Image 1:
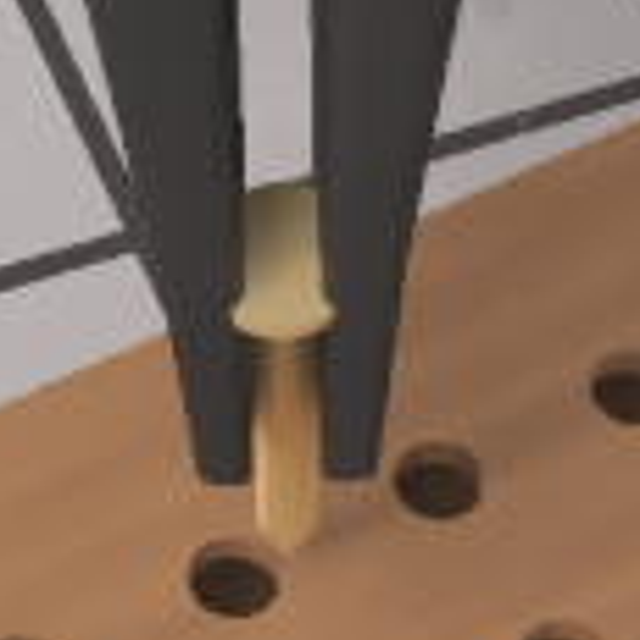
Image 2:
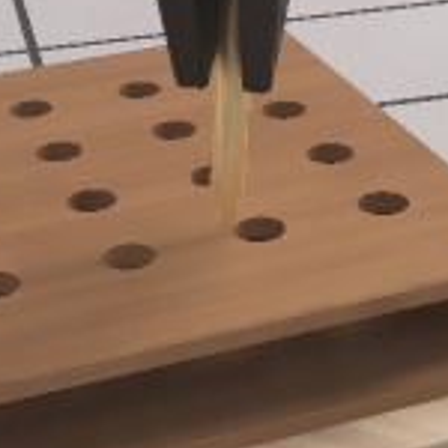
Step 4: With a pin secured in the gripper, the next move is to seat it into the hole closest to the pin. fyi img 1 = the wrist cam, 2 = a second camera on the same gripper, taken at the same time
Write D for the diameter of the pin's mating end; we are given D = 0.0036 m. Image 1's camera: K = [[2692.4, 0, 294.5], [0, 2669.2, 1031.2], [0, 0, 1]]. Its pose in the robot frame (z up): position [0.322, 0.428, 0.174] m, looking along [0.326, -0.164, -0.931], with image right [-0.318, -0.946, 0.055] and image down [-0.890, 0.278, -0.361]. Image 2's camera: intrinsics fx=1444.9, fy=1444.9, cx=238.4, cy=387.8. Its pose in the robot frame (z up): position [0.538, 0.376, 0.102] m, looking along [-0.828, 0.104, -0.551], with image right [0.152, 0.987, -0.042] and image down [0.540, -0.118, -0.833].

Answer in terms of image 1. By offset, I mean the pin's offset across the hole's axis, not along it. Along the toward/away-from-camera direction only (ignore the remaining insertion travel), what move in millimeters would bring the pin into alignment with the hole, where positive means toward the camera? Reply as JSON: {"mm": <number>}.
{"mm": 2}
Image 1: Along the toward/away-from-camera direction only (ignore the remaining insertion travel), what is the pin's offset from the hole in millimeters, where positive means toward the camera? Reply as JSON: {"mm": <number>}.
{"mm": -2}
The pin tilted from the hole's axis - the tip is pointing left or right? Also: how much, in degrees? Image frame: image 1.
3° right
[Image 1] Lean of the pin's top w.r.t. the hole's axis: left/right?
Left
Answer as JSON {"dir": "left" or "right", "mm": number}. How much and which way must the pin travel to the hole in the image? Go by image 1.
{"dir": "left", "mm": 3}
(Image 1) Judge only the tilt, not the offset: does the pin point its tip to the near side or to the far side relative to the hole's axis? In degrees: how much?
8° to the far side
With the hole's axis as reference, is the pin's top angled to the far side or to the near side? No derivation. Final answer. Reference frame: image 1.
Near side
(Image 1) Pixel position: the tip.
[289, 551]
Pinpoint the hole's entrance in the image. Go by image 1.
[234, 577]
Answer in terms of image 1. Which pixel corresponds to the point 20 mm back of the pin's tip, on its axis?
[285, 401]
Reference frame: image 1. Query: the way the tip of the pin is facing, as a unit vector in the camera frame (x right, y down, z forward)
[0.01, 0.23, 0.97]
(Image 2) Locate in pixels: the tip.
[225, 234]
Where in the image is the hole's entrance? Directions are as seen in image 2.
[259, 229]
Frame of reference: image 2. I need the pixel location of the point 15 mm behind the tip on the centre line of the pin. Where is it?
[231, 95]
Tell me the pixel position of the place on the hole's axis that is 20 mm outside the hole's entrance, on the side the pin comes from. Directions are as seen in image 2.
[252, 50]
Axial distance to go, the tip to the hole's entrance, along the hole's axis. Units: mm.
0 mm
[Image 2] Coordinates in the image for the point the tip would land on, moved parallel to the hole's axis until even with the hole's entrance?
[225, 235]
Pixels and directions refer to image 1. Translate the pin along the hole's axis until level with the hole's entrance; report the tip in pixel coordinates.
[289, 553]
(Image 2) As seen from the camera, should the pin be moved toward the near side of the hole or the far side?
far
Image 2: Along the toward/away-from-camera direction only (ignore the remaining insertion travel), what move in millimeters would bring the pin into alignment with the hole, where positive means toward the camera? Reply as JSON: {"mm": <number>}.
{"mm": -1}
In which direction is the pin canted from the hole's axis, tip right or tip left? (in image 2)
Left
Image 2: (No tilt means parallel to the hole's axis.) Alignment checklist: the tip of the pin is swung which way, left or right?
left
